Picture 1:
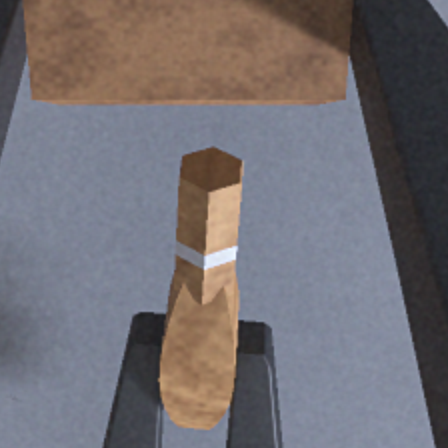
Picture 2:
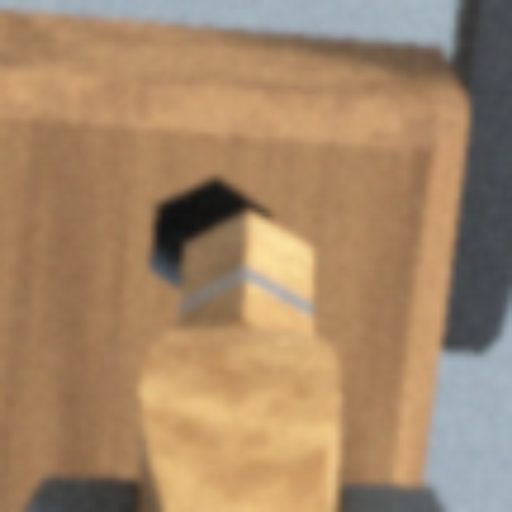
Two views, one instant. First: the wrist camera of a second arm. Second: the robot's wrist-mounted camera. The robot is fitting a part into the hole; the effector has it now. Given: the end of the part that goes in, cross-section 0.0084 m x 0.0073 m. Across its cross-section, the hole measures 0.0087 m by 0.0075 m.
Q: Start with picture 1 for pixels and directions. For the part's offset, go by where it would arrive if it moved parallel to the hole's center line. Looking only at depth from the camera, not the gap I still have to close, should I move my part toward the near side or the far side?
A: Toward the far side.

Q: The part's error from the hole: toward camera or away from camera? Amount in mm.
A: Toward camera, 1.8 mm.

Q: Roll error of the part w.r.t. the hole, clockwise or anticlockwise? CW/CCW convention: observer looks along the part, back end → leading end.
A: Anticlockwise

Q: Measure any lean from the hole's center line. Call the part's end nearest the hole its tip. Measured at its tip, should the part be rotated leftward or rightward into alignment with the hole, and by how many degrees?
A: Leftward, 3°

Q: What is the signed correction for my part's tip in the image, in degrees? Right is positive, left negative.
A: -3°

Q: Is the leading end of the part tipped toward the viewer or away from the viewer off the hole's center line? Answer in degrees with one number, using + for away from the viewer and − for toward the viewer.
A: -3

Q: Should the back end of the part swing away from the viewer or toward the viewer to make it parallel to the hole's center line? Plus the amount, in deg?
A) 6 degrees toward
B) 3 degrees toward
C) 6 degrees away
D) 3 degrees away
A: B
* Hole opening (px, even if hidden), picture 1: (196, 67)
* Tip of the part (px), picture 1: (211, 168)
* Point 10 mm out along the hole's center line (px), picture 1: (196, 138)
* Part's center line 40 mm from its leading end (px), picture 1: (196, 393)
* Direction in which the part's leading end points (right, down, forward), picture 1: [0.05, -0.85, -0.52]
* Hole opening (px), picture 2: (210, 242)
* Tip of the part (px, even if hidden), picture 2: (248, 278)
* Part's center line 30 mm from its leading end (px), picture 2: (238, 487)
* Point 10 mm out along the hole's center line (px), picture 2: (214, 290)
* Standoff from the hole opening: 13.0 mm
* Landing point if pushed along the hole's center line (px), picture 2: (241, 217)
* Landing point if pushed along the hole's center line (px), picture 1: (212, 77)

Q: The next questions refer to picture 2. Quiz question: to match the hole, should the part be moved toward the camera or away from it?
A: Away from it

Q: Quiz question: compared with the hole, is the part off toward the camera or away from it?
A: Toward it
